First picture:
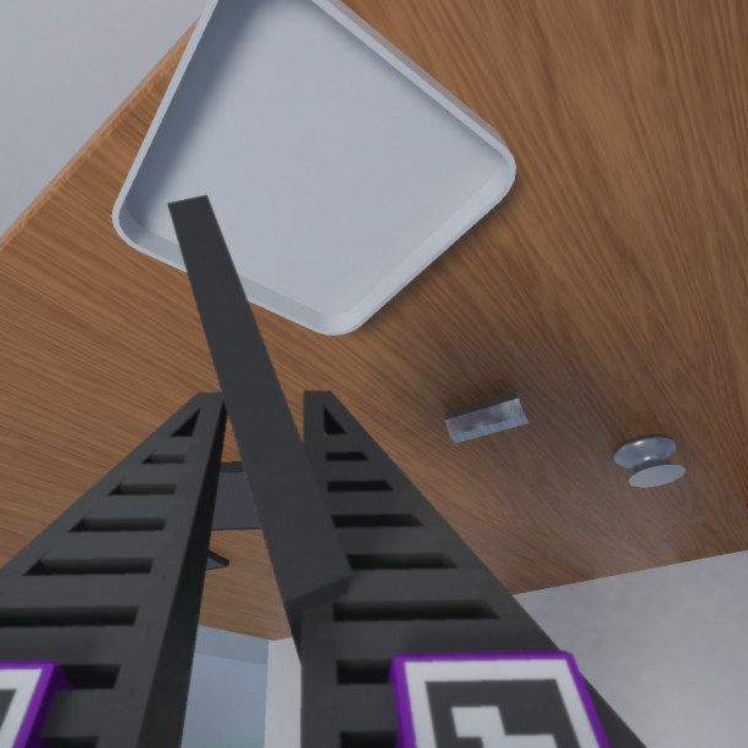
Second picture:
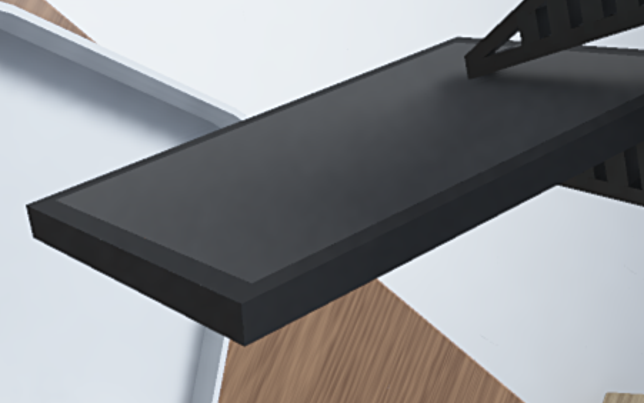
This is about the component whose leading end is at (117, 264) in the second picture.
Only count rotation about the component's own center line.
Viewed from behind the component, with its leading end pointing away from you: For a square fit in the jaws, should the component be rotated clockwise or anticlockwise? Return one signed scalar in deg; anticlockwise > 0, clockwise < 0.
-20
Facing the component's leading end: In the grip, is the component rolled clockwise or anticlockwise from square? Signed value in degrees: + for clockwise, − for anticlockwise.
20
